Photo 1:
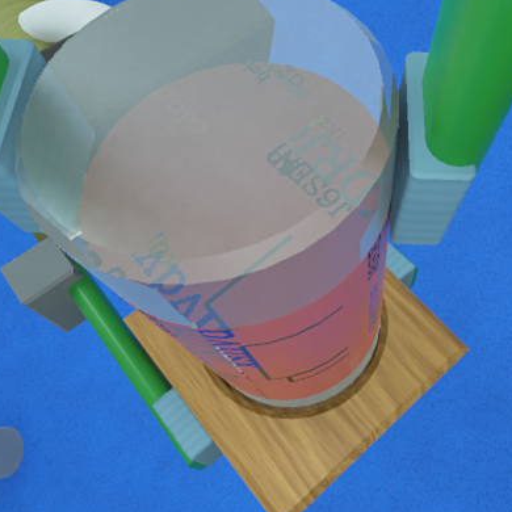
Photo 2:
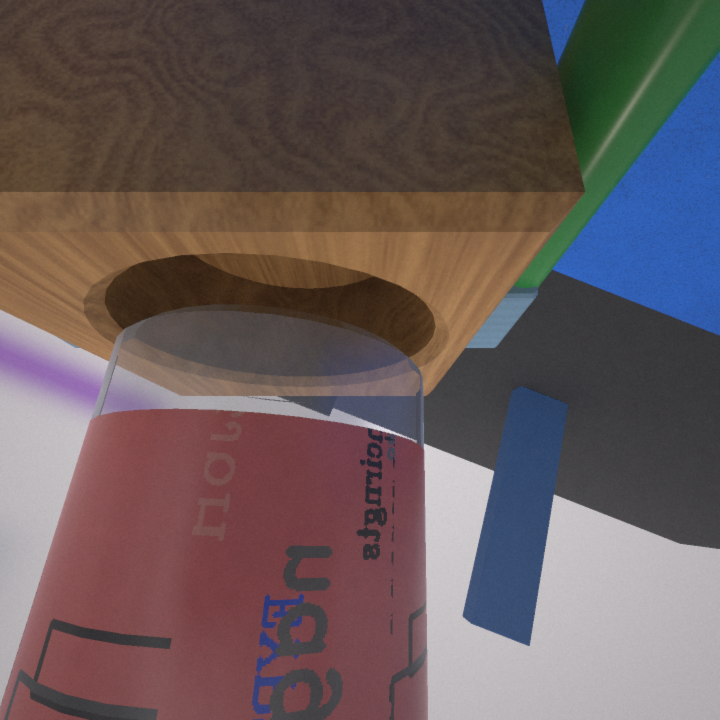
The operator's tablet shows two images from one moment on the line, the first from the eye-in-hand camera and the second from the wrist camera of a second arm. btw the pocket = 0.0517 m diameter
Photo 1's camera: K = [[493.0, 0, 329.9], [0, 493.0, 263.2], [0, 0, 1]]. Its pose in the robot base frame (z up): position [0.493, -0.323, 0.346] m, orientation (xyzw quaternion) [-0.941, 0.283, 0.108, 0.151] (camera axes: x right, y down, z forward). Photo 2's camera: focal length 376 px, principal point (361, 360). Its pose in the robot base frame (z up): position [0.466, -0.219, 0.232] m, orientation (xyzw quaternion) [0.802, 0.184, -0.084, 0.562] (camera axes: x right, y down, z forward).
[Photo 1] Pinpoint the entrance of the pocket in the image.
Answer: (292, 319)

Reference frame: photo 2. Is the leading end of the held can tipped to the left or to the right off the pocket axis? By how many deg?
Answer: 3° right

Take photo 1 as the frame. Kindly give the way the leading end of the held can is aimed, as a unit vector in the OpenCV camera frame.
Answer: [0.06, 0.42, 0.91]

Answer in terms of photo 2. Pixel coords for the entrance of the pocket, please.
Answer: (282, 347)

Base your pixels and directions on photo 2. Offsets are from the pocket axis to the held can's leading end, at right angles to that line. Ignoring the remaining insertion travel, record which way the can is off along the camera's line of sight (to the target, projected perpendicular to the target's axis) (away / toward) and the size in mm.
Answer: Away, 2 mm

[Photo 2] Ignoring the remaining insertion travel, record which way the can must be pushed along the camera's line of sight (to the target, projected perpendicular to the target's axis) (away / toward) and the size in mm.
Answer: Toward, 2 mm

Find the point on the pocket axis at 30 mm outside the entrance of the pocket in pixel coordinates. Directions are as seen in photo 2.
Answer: (269, 540)

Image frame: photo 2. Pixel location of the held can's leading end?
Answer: (280, 369)

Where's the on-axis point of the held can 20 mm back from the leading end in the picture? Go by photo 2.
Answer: (264, 492)

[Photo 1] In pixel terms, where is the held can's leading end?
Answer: (294, 320)

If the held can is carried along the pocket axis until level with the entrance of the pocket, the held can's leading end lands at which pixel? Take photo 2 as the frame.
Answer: (282, 350)

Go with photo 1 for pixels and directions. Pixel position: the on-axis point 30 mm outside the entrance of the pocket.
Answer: (284, 280)

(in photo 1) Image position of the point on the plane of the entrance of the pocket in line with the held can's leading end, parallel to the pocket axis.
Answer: (294, 324)

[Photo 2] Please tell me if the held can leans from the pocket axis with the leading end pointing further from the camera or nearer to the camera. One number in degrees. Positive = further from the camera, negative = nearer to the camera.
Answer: 3

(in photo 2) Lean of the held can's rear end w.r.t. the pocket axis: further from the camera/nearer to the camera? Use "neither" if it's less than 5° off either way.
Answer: neither

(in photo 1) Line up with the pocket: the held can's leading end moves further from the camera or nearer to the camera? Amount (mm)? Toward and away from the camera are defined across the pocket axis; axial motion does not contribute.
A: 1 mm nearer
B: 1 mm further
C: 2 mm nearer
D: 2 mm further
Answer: D

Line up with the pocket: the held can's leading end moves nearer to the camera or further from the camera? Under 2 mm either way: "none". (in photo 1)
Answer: none
